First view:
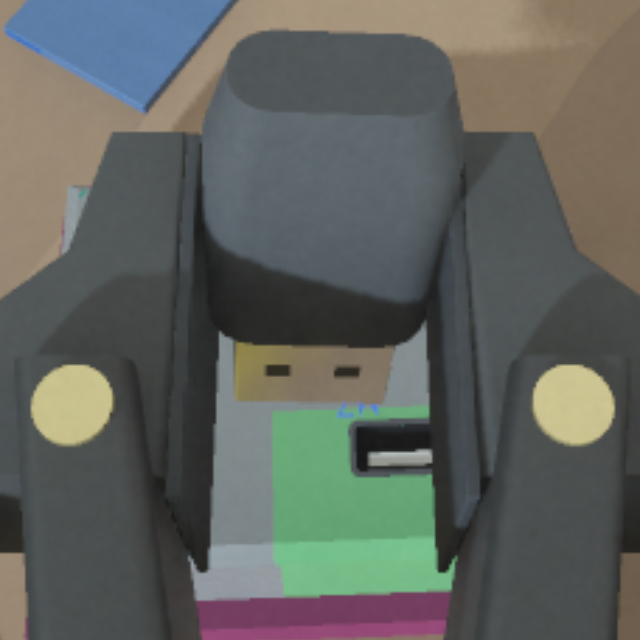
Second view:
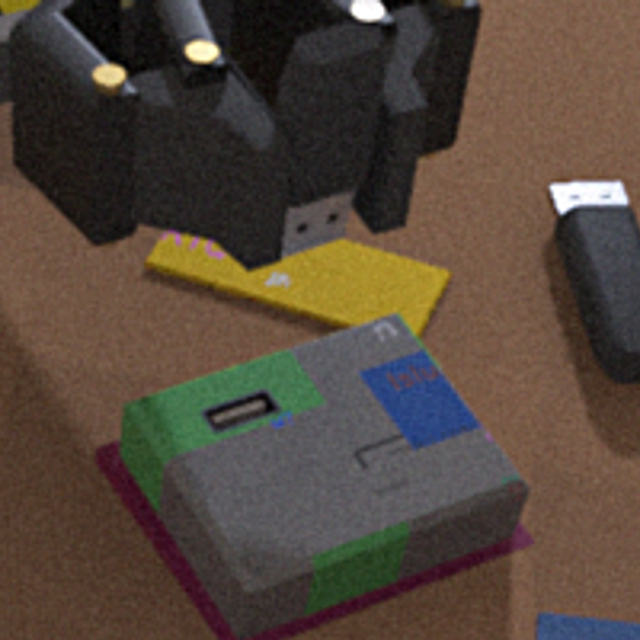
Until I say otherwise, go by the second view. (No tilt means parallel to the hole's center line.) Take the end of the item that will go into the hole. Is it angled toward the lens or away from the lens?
Away from the lens
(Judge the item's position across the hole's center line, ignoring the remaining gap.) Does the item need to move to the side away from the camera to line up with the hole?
No
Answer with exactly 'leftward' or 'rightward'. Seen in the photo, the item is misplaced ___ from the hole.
rightward
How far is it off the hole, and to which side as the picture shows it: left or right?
6 mm to the right
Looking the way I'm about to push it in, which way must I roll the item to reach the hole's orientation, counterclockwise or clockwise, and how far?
Counterclockwise, 2°.
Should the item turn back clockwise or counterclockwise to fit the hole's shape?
counterclockwise
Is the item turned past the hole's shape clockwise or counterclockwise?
clockwise
